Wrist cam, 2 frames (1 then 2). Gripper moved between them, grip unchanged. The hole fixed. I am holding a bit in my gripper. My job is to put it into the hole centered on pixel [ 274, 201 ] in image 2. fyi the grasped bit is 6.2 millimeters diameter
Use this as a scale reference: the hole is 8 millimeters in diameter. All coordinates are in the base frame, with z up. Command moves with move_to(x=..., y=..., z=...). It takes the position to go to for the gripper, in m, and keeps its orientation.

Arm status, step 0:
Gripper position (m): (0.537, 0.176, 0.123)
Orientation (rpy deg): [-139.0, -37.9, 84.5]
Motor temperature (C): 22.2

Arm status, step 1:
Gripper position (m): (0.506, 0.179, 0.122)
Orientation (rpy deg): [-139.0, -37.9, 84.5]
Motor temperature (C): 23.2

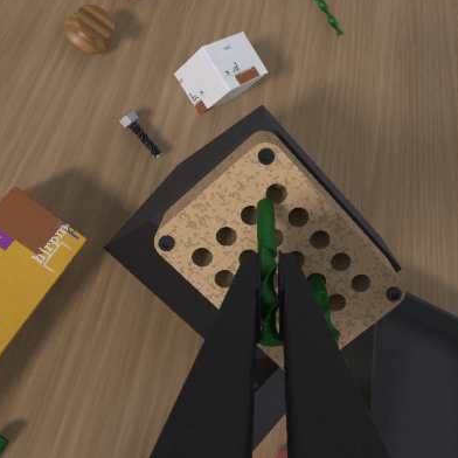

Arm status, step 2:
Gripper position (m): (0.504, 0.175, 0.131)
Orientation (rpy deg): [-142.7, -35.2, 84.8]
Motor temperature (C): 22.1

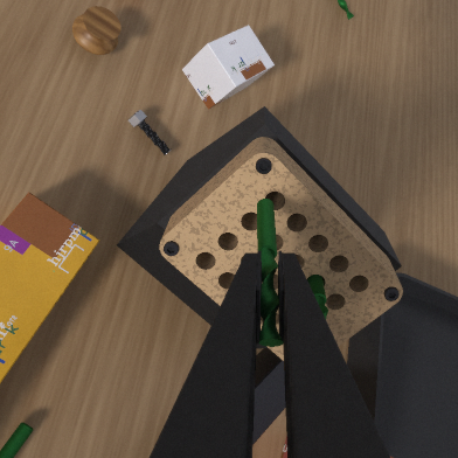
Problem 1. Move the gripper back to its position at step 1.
move_to(x=0.506, y=0.179, z=0.122)
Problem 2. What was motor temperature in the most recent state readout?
22.1 C
